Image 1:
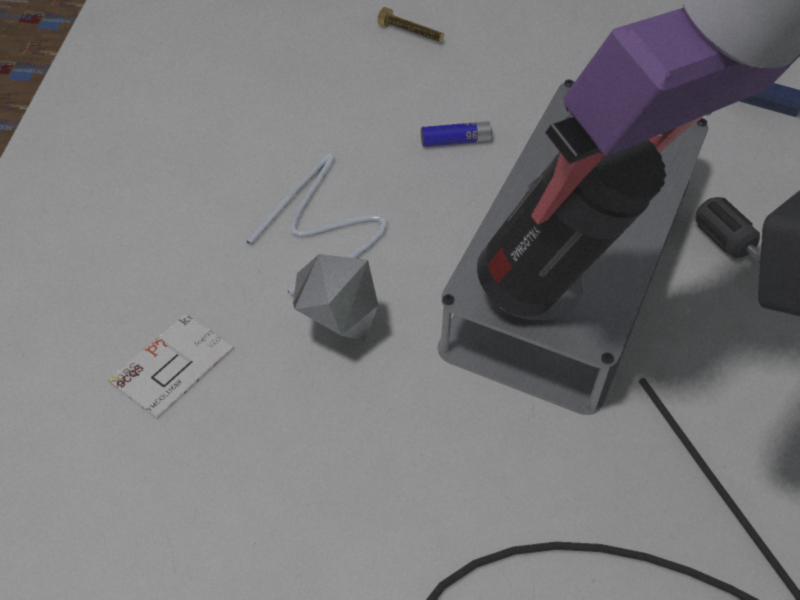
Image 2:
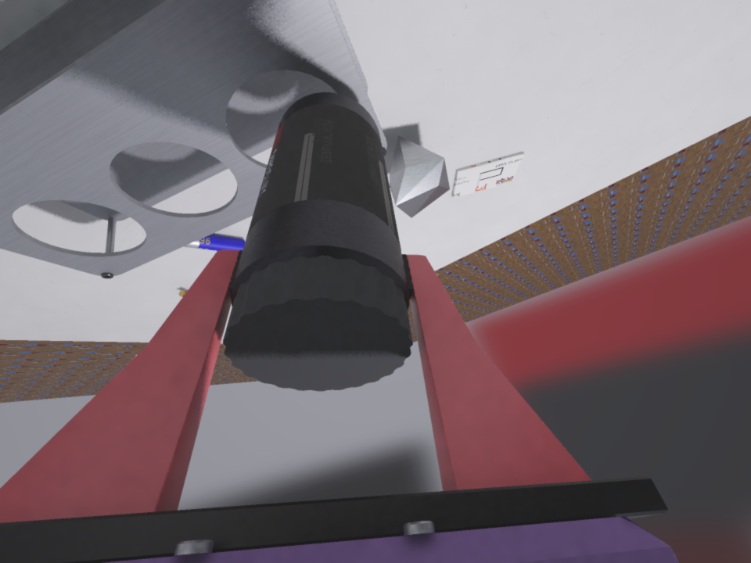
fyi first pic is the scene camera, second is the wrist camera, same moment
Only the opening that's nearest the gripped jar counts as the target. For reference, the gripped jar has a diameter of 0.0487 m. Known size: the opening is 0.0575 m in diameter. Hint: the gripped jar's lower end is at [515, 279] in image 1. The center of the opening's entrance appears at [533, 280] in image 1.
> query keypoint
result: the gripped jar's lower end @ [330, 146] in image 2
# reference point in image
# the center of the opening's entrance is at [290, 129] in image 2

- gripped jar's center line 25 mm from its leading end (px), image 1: [536, 255]
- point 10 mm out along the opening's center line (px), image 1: [535, 268]
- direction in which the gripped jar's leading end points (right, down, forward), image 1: [-0.34, 0.49, 0.80]
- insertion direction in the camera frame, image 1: [-0.01, 0.62, 0.78]
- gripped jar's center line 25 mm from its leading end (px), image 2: [329, 174]
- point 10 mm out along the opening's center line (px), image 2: [293, 144]
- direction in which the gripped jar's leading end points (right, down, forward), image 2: [-0.07, -0.75, 0.65]
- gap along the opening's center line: 14.0 mm
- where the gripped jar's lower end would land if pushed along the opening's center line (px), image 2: [325, 125]
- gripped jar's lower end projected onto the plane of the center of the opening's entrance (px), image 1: [512, 295]
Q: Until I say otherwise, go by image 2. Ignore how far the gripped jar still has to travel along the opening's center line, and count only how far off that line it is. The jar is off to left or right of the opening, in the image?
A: Right
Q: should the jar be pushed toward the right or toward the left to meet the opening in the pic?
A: toward the left
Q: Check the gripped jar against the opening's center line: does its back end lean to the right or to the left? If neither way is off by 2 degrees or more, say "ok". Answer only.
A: left
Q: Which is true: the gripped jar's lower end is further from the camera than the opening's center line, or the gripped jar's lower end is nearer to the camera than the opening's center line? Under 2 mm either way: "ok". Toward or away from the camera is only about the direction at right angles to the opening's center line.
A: ok
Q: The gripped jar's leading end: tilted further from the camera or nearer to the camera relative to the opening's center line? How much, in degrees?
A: 18 degrees further
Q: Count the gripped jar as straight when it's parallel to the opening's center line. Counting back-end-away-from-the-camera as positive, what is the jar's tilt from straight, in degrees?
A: -18 degrees
